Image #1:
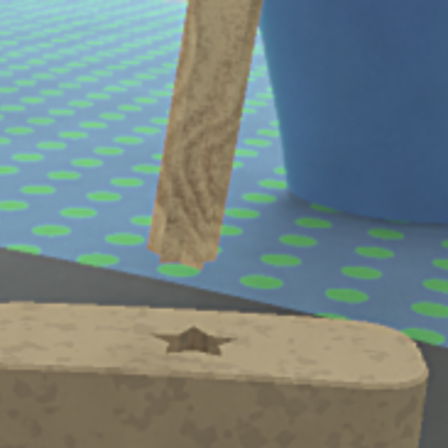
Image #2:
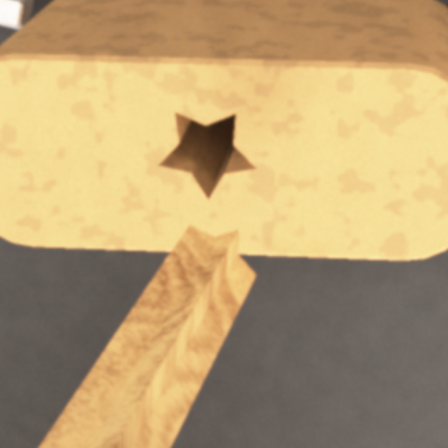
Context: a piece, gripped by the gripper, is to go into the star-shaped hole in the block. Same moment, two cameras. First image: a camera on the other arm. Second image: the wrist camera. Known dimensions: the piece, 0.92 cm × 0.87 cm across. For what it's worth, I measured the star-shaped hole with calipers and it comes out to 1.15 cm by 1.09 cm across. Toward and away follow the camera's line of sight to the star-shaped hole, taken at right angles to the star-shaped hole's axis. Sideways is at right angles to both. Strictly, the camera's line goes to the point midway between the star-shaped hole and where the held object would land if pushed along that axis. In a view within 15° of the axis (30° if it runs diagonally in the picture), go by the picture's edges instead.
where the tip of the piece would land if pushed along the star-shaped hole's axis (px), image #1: x=178, y=317
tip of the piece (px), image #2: x=215, y=258
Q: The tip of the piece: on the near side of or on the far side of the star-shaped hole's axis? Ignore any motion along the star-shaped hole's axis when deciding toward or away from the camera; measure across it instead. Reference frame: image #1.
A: far side
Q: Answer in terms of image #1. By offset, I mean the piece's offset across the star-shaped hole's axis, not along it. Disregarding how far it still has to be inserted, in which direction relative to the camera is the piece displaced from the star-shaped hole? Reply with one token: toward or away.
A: away
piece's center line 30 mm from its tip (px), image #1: x=219, y=35
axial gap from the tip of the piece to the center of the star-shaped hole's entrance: 8 mm
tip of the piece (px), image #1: x=181, y=257
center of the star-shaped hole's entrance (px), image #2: x=206, y=152
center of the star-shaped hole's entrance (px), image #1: x=194, y=341
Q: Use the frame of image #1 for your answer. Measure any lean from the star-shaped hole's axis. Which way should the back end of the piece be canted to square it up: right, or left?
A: It should be canted left.
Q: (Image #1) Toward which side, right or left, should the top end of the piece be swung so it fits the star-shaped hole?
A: left
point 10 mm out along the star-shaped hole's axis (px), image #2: x=190, y=189
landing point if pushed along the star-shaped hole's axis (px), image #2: x=227, y=224
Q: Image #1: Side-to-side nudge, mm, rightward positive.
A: 2 mm
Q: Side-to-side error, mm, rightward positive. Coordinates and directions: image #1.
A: -2 mm
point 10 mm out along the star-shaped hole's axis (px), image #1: x=198, y=266
